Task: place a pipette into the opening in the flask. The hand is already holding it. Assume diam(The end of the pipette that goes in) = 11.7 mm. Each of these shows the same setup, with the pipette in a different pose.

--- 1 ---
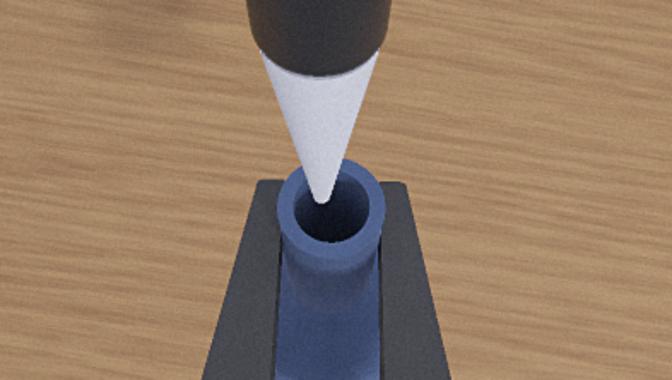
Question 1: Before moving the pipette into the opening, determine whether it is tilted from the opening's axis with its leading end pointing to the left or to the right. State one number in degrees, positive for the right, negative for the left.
0
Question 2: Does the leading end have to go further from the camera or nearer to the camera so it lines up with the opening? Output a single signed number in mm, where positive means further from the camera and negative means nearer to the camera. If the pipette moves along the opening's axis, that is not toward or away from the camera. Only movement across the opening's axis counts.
4.3
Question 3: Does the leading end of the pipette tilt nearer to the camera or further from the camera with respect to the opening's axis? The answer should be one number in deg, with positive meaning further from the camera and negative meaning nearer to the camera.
0
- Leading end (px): (321, 195)
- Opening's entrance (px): (331, 205)
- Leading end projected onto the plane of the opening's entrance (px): (322, 230)
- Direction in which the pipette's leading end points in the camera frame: [-0.04, 0.44, 0.90]

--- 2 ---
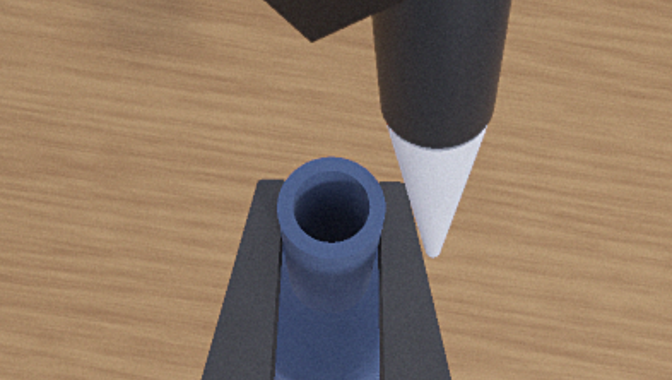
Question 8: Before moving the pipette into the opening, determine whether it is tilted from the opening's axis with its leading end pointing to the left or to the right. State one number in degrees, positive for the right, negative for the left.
8
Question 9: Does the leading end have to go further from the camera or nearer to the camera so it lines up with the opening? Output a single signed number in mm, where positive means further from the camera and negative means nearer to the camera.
4.4
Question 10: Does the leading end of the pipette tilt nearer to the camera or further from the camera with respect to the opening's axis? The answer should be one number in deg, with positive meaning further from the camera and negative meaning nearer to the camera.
-3
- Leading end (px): (432, 250)
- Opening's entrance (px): (331, 205)
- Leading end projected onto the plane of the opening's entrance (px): (430, 254)
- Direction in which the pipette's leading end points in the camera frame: [0.09, 0.51, 0.85]

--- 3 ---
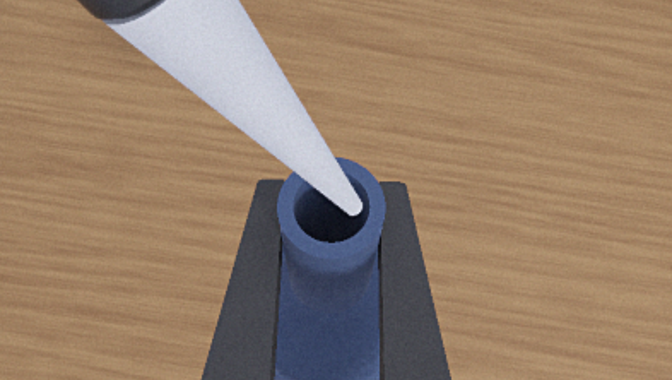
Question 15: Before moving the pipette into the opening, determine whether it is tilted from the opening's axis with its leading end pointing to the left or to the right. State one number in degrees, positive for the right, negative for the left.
30
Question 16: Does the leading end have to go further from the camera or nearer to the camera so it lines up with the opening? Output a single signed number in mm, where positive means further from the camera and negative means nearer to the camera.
8.5
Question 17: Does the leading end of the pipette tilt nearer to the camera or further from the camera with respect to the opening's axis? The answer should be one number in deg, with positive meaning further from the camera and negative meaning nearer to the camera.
-13
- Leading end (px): (354, 207)
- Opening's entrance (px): (331, 205)
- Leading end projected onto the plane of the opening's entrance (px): (349, 255)
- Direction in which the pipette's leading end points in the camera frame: [0.45, 0.57, 0.68]

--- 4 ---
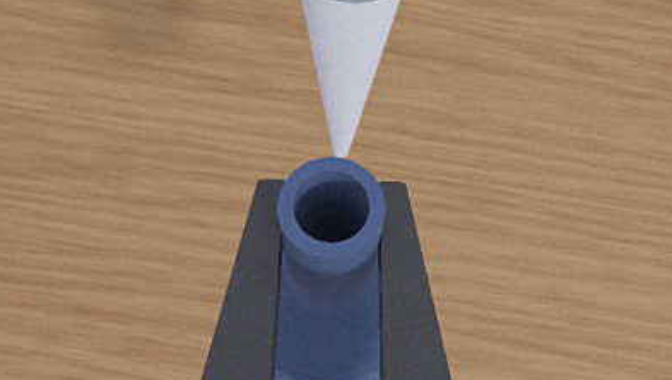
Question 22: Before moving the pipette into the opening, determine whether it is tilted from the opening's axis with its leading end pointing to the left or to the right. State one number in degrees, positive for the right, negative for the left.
0
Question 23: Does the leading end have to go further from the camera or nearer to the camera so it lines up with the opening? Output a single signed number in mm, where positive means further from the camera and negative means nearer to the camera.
-4.0
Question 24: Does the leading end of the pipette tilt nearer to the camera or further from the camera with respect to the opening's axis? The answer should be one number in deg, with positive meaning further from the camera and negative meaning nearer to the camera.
-2
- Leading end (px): (340, 150)
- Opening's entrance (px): (331, 205)
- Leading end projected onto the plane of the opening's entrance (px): (339, 184)
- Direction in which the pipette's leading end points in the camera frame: [-0.05, 0.47, 0.88]

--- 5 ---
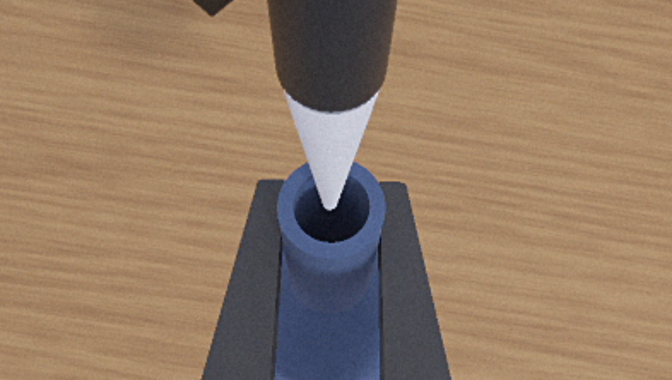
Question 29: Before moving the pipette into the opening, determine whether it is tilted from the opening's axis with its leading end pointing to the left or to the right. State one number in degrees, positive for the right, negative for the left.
0
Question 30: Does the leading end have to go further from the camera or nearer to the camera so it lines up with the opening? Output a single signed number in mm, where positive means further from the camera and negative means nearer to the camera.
0.2
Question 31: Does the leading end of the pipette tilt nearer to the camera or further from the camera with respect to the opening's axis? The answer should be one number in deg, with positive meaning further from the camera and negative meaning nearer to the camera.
0
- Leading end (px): (329, 202)
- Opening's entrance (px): (331, 205)
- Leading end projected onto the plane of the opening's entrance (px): (329, 206)
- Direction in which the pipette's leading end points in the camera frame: [-0.04, 0.44, 0.90]

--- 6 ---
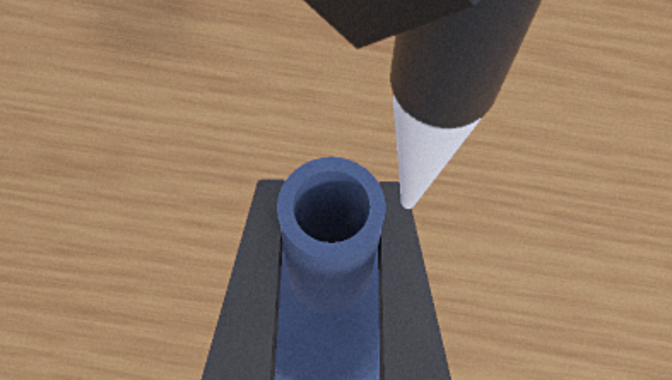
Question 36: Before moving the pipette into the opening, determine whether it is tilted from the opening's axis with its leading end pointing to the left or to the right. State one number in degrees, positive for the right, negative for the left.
1
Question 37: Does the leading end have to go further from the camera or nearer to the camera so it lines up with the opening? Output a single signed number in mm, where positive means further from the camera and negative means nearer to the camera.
-2.9
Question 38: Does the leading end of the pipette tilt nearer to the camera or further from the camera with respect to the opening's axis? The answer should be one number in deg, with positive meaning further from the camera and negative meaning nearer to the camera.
2
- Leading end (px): (408, 202)
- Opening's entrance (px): (331, 205)
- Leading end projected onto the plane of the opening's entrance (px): (407, 202)
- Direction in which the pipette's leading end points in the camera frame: [-0.02, 0.40, 0.92]

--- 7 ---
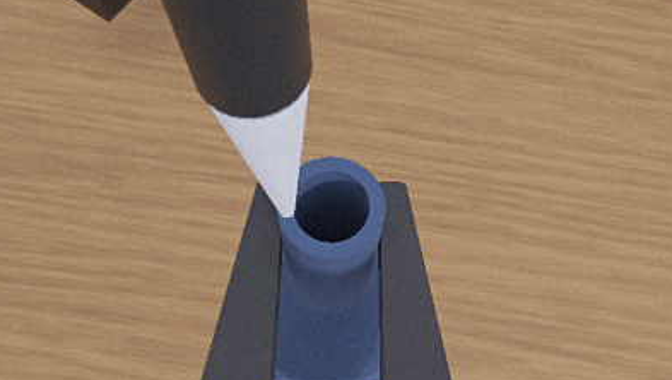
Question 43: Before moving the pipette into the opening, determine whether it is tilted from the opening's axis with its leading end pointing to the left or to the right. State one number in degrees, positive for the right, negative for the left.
2
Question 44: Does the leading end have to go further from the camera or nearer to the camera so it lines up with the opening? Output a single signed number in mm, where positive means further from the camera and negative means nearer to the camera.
2.5
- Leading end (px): (287, 210)
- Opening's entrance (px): (331, 205)
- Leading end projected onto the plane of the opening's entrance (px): (288, 222)
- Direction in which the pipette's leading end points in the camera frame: [-0.01, 0.44, 0.90]

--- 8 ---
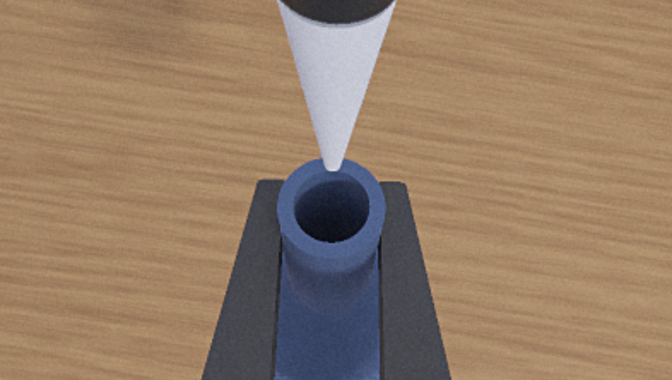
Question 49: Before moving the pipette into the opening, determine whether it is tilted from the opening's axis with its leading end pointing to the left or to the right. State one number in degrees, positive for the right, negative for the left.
0
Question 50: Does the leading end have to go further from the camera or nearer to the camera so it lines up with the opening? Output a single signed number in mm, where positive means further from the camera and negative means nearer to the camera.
0.0
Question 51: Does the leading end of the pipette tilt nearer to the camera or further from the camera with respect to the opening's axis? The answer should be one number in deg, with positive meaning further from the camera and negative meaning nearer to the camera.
0
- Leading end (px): (332, 164)
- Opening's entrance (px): (331, 205)
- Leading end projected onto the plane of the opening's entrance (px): (331, 205)
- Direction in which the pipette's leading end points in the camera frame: [-0.04, 0.44, 0.90]
